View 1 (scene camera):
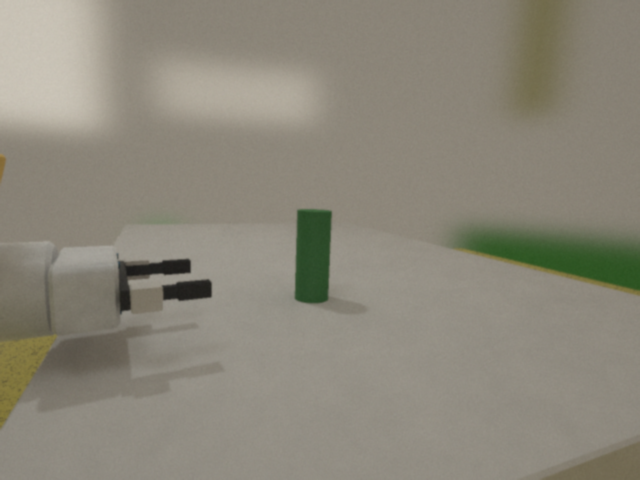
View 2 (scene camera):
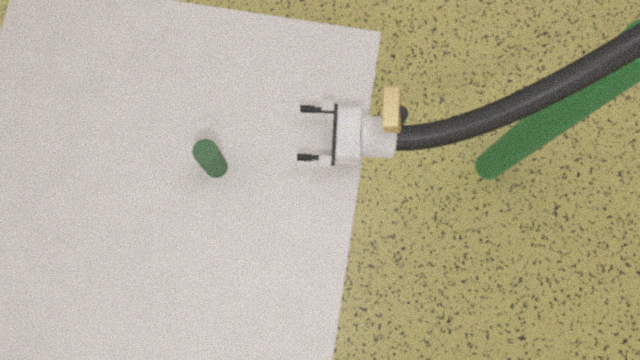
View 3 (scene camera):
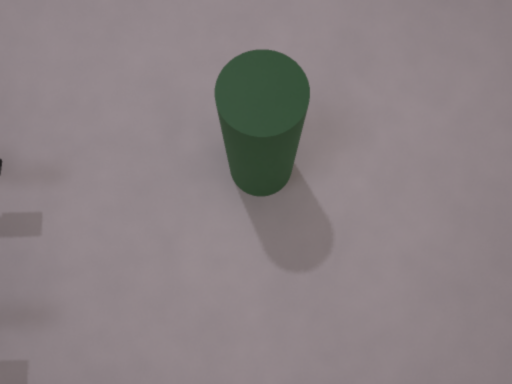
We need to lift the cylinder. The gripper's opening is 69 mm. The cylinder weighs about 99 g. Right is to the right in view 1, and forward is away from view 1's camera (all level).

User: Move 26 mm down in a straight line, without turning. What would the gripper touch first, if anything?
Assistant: The table
